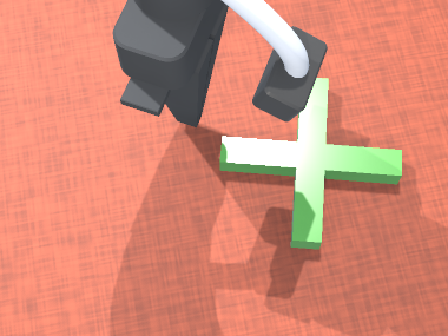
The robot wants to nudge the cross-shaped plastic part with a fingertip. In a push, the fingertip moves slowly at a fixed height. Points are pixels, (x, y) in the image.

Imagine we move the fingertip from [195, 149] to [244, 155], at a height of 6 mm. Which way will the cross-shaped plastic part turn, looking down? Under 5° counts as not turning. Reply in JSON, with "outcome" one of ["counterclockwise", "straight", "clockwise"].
{"outcome": "straight"}
